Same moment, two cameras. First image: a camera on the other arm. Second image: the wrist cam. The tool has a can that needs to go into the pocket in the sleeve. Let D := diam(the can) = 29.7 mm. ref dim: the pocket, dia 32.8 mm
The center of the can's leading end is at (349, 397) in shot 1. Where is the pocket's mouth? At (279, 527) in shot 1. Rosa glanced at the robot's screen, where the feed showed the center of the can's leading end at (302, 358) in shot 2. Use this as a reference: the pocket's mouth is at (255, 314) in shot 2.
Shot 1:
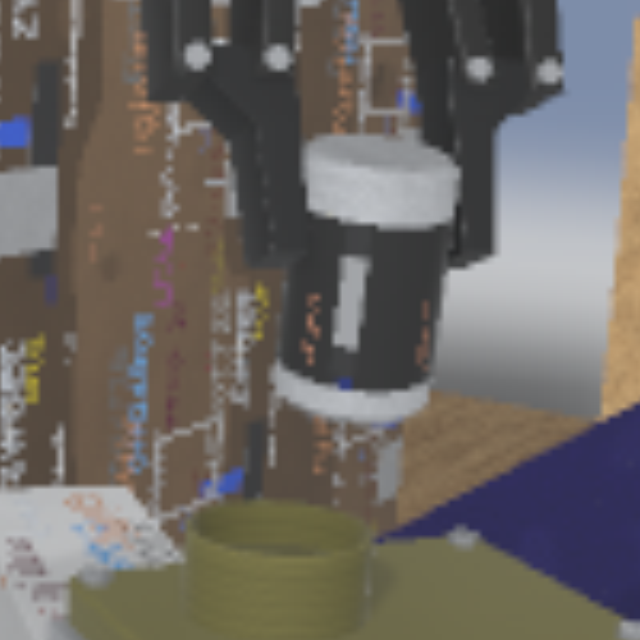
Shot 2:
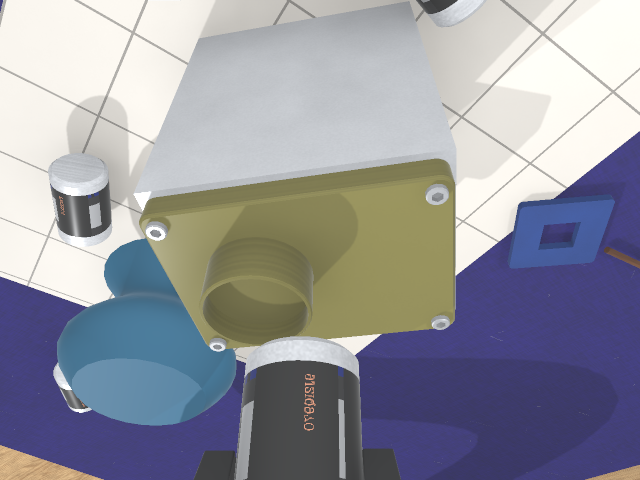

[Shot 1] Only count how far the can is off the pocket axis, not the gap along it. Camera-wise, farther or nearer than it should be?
Farther
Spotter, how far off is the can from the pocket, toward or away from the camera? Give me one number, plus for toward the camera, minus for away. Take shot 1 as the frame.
-14.3 mm
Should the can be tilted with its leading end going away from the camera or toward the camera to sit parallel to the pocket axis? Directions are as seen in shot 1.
Toward
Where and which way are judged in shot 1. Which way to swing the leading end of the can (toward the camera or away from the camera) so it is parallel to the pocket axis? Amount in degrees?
8° toward
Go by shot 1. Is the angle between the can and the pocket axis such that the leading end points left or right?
Left
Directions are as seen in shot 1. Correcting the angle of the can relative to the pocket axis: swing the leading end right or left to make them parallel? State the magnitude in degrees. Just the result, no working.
3° right
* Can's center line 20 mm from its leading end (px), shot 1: (362, 298)
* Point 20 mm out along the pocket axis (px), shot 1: (286, 423)
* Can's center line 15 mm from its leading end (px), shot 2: (301, 414)
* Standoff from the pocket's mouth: 22.2 mm
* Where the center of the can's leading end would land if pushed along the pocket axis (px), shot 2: (305, 294)
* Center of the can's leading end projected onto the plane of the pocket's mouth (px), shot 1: (341, 509)
